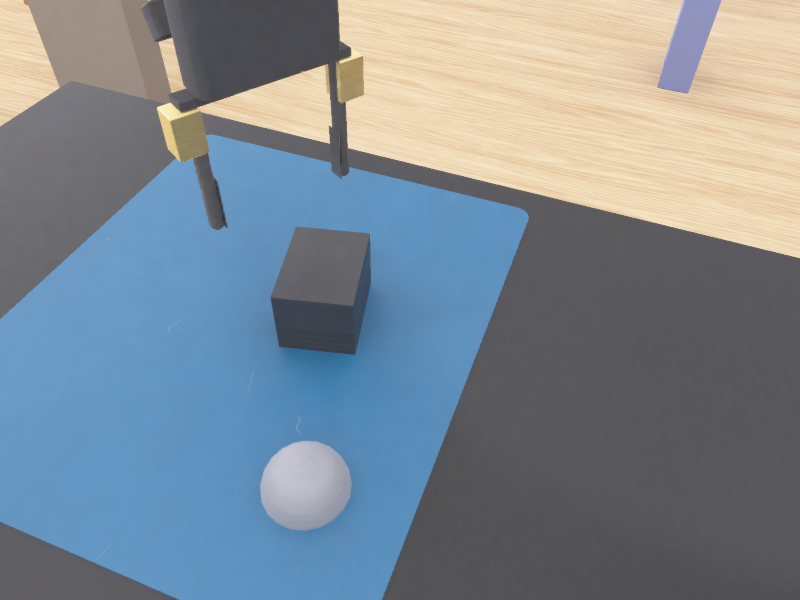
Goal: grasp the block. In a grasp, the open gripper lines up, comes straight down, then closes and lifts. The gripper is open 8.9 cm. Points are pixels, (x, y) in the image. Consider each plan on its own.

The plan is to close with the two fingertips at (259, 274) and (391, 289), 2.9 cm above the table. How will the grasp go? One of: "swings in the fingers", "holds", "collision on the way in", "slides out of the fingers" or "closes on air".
holds

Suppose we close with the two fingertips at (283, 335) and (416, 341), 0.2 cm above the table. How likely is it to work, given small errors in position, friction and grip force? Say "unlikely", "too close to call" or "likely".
too close to call

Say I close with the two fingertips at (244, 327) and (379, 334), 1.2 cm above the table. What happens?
It's held firmly, and lifts cleanly.

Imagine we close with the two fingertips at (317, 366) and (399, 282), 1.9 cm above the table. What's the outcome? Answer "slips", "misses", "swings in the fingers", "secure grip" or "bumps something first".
slips

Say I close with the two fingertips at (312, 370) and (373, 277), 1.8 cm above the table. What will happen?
A finger hits the block on the way in.

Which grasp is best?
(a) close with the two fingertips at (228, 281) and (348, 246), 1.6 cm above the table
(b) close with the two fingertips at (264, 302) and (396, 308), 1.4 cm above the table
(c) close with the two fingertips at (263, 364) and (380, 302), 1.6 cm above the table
(b)
